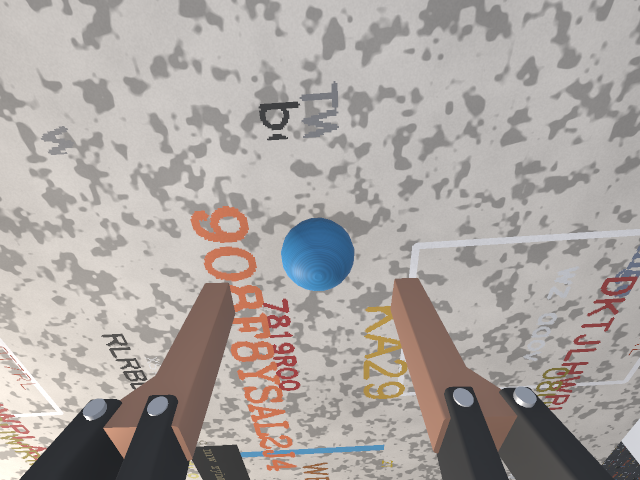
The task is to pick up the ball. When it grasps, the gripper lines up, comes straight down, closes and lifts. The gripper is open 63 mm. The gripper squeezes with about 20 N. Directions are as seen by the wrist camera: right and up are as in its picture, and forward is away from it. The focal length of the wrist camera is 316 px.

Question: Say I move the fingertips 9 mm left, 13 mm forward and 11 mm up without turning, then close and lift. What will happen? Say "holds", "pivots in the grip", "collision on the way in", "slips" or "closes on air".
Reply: holds

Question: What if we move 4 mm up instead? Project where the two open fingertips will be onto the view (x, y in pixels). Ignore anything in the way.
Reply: [232, 288] and [392, 284]

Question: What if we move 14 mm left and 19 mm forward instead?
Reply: [214, 291] and [352, 287]

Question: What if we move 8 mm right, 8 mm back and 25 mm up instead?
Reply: [247, 235] and [417, 231]

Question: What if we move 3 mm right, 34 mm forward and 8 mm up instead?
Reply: [257, 270] and [382, 267]

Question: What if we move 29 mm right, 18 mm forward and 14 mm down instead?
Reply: [307, 322] and [446, 318]
